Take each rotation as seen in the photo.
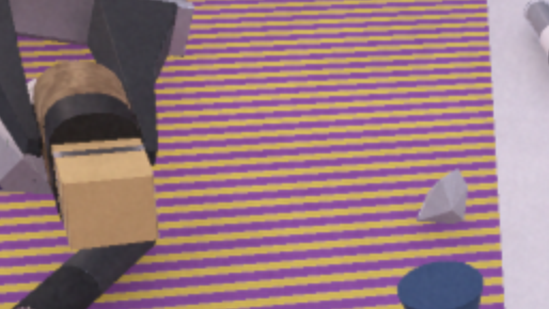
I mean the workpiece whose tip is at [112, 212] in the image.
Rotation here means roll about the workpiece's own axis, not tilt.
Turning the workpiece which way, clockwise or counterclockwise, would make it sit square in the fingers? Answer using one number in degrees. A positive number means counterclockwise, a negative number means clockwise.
-13
